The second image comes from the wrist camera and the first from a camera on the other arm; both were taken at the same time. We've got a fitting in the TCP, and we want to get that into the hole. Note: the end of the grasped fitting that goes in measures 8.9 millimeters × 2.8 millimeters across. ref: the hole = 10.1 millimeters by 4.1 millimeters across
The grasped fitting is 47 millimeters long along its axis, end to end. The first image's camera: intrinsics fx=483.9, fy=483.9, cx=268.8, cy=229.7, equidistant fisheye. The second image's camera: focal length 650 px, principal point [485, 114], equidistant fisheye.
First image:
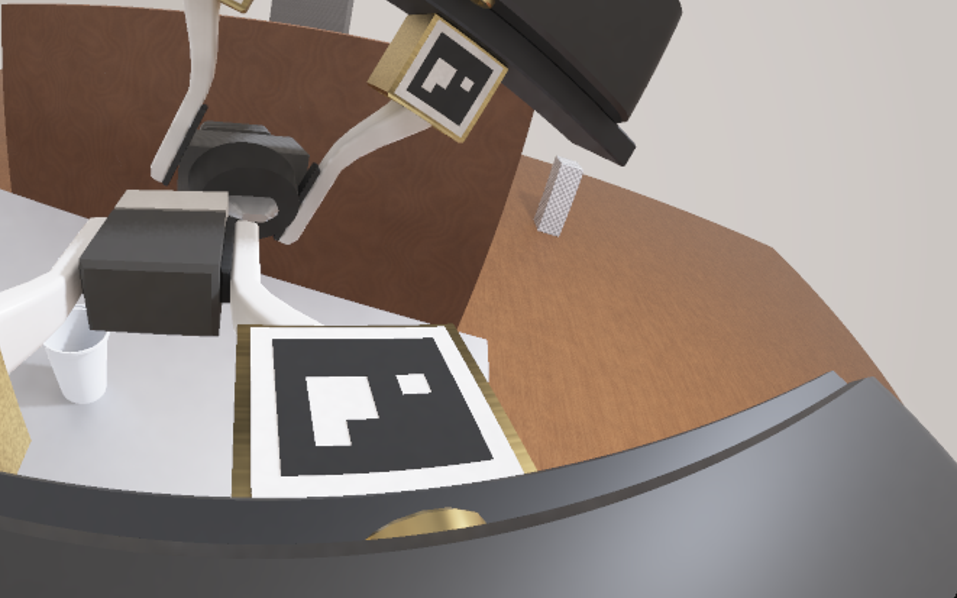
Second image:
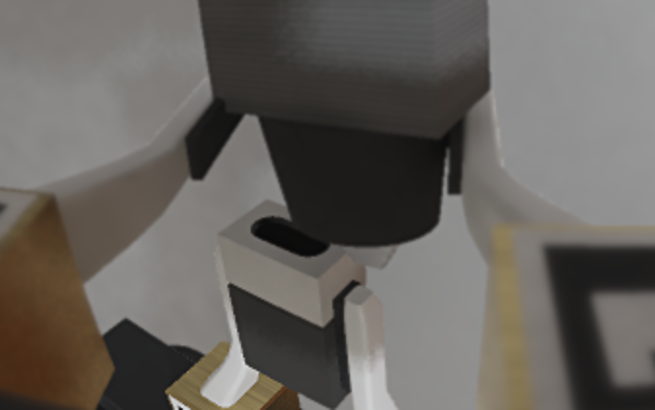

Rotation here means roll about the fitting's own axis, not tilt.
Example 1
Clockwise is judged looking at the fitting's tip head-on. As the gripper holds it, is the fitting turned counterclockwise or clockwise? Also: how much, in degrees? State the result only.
22° counterclockwise
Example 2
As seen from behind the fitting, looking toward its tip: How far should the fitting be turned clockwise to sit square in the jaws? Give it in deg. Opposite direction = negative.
-22
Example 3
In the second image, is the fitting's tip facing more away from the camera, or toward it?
away
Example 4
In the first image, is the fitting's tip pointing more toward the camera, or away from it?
toward
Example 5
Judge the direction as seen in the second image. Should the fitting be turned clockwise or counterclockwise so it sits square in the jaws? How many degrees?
22° counterclockwise
